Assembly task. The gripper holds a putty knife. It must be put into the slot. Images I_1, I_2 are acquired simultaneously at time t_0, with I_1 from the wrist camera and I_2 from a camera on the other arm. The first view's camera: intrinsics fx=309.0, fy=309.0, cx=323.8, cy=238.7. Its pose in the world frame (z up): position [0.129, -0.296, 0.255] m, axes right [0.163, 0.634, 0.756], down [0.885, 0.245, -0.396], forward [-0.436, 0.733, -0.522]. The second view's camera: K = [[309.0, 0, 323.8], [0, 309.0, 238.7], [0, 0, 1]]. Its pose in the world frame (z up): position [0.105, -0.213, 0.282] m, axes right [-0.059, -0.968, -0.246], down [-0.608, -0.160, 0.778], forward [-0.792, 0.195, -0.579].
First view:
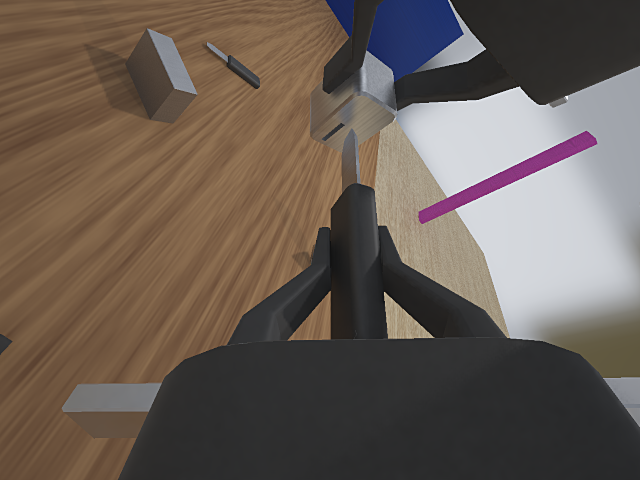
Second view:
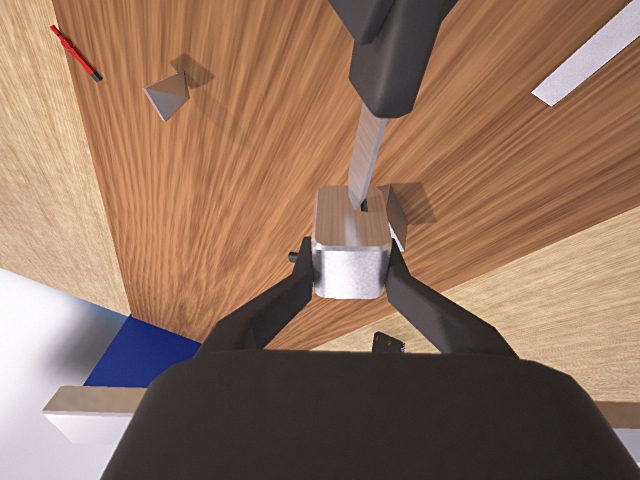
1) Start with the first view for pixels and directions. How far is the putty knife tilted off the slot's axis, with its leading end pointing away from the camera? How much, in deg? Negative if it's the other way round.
10

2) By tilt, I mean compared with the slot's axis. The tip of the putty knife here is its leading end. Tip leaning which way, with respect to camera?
Away from the camera.

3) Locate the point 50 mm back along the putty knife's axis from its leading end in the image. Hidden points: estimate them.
(352, 230)

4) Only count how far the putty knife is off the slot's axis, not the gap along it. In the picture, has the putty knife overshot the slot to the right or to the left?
It has overshot to the right.

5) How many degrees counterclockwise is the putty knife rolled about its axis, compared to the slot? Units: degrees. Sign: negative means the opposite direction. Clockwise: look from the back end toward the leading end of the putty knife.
16

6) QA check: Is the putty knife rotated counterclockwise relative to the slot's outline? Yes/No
Yes

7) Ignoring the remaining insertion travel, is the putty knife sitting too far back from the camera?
No.

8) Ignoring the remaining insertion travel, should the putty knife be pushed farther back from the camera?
Yes.

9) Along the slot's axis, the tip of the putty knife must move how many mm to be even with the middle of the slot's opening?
2.8 mm

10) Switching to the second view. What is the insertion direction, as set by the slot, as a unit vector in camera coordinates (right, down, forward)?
[0.01, 0.75, 0.66]

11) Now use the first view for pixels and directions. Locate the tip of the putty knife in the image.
(348, 134)

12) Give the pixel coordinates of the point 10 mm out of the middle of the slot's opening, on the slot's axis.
(333, 151)

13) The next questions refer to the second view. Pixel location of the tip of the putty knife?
(352, 202)

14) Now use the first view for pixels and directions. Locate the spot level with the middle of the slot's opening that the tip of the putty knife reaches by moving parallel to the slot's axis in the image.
(348, 129)

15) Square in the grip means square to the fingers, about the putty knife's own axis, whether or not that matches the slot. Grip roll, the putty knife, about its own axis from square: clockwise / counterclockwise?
Clockwise

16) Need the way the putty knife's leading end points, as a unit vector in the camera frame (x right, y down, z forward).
[0.01, -0.87, 0.49]

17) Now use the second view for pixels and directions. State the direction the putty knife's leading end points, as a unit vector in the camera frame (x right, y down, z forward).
[-0.11, 0.65, 0.75]

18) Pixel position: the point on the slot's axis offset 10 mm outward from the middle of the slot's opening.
(365, 175)

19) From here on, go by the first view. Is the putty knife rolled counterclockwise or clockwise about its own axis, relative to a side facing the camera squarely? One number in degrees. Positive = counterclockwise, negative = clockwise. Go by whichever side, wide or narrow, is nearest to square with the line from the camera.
-28

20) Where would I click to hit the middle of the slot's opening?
(332, 132)

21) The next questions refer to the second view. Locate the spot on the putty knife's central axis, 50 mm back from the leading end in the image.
(392, 32)

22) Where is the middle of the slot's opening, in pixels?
(363, 199)

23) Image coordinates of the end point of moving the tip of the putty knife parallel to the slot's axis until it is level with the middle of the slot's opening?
(351, 209)
